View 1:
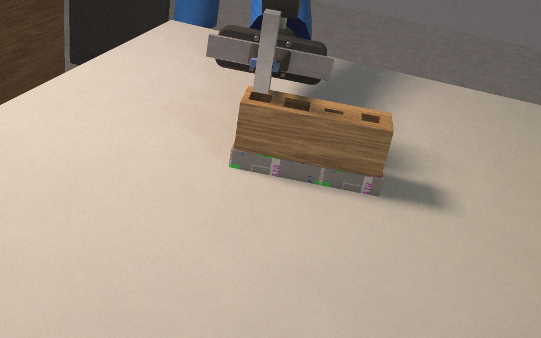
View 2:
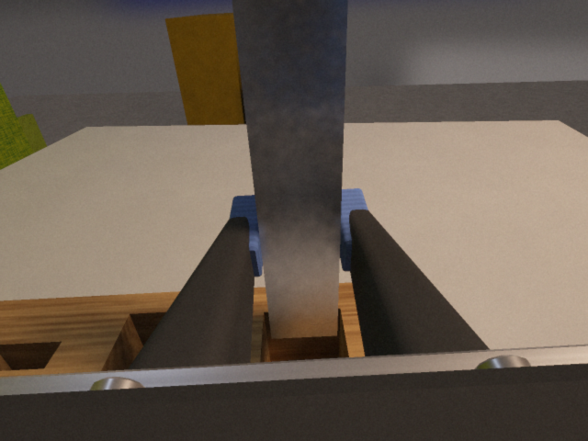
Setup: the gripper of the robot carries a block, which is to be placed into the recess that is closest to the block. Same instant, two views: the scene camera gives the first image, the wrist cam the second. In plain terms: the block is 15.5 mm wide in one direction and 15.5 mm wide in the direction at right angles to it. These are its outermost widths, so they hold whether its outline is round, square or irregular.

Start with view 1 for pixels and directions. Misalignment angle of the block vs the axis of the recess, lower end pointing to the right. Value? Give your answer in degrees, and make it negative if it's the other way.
0
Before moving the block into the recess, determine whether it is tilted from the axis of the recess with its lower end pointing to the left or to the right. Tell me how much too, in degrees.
0 degrees
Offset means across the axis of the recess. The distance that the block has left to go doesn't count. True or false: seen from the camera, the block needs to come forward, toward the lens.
False
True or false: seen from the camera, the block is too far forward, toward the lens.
True
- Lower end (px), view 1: (261, 90)
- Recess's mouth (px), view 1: (260, 97)
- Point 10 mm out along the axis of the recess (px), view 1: (262, 88)
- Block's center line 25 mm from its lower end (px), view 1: (264, 67)
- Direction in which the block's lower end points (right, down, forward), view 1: [-0.14, 0.87, 0.47]
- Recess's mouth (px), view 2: (303, 341)
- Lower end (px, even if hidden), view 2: (303, 314)
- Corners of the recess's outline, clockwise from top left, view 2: (263, 312), (340, 308), (352, 378), (258, 383)
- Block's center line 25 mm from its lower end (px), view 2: (299, 233)
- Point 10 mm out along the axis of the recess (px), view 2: (302, 315)
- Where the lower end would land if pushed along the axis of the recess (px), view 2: (304, 334)
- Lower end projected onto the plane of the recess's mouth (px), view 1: (260, 98)
